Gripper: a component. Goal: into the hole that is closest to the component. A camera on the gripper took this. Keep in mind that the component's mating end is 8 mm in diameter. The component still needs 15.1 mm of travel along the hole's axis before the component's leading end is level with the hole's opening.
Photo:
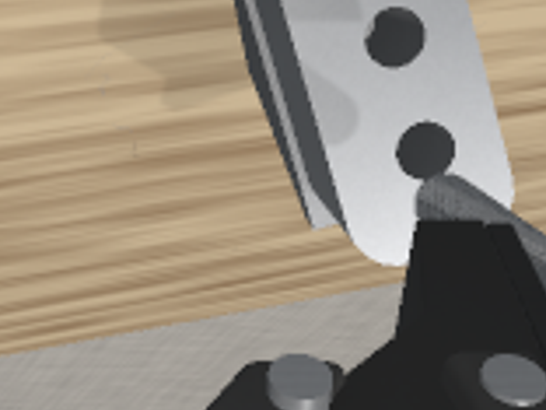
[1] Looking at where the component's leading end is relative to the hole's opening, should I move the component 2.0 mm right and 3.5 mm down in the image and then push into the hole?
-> Not yet. That move goes the wrong way. Shift the component 2.0 mm right and 3.5 mm up in the image. Then guide it straight in.
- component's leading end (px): (443, 201)
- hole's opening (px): (425, 150)
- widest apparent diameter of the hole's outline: 61 px
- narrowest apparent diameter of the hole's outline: 57 px
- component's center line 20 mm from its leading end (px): (500, 247)
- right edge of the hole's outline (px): (455, 150)
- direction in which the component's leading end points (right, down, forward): [-0.03, -0.21, 0.98]
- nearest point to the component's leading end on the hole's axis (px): (460, 174)
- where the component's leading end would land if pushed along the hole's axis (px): (410, 175)
